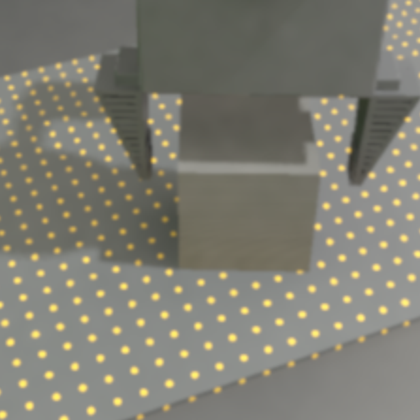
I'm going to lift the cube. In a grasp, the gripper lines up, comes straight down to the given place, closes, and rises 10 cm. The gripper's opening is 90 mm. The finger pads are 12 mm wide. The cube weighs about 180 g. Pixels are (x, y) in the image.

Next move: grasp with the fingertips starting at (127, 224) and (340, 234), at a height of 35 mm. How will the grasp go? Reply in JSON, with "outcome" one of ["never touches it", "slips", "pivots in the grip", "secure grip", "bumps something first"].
{"outcome": "slips"}
